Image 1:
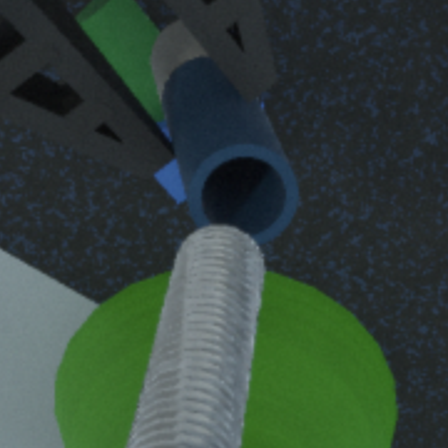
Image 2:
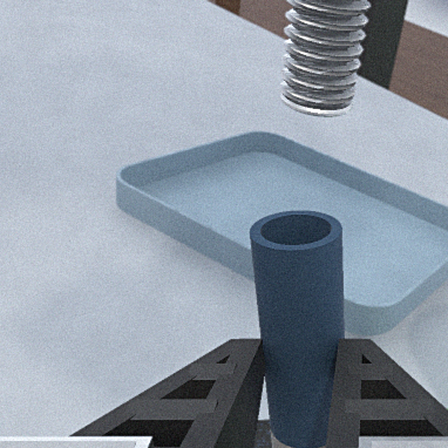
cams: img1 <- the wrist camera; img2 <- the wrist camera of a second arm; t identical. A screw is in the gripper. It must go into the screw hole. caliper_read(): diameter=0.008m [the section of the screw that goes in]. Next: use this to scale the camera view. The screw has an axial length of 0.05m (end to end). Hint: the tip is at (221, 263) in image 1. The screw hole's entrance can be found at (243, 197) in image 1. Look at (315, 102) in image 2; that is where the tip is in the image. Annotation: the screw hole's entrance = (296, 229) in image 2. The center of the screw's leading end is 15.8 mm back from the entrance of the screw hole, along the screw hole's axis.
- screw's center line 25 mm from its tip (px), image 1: (191, 410)
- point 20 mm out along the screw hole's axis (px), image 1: (275, 282)
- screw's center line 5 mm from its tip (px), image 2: (322, 54)
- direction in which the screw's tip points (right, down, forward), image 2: [-0.18, 0.79, 0.59]
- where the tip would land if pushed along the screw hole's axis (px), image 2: (321, 238)
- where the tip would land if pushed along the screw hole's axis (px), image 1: (201, 197)
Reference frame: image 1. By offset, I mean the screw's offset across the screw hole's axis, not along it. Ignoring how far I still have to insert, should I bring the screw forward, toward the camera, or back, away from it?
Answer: I should bring it back.
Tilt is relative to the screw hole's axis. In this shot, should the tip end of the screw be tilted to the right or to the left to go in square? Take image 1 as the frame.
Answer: It should be tilted to the left.
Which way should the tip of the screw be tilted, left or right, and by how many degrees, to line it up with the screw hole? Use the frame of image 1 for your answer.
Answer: Left, 11.7 degrees
